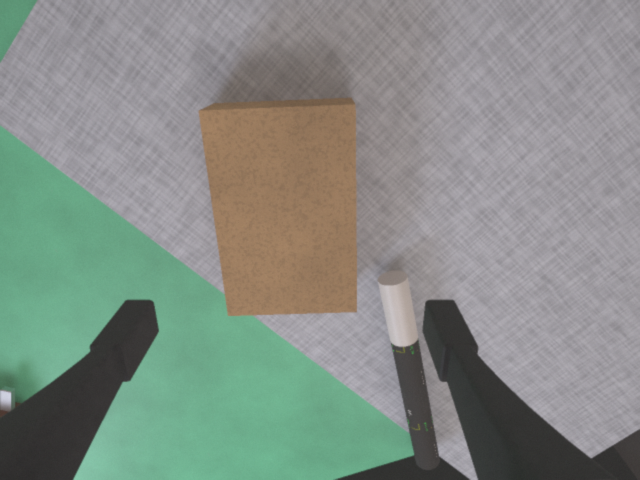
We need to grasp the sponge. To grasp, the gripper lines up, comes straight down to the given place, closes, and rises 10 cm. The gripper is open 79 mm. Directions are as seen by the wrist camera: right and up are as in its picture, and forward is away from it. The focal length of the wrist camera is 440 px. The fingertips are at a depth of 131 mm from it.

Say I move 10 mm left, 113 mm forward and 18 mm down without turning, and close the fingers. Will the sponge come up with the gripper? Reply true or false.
false

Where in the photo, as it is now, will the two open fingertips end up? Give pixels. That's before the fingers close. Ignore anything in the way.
(214, 312) and (357, 312)

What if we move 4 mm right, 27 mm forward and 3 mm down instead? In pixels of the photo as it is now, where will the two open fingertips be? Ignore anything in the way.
(194, 312) and (416, 312)

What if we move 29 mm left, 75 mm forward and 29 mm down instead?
(155, 351) and (324, 351)

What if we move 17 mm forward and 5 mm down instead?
(176, 322) and (411, 322)

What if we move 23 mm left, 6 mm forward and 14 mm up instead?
(89, 266) and (343, 266)
